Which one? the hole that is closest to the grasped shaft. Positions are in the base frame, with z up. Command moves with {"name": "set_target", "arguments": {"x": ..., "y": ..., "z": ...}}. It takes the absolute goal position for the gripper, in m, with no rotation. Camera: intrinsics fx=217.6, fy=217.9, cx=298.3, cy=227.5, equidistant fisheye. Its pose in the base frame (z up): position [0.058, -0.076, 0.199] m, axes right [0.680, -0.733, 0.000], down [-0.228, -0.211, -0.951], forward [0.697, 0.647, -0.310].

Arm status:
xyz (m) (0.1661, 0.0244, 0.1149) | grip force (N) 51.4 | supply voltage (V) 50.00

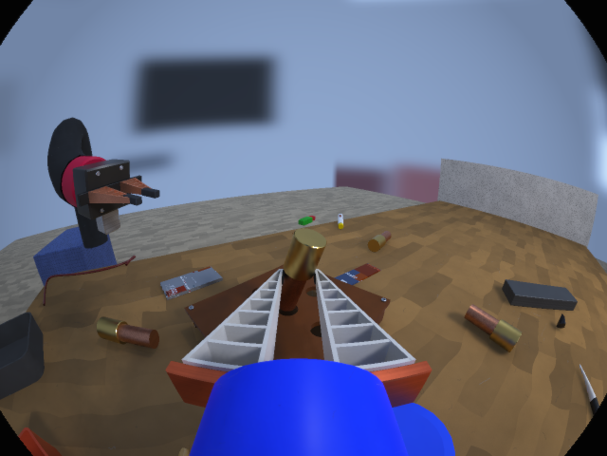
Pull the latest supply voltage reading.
50.00 V
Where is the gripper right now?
(0.1661, 0.0244, 0.1149)
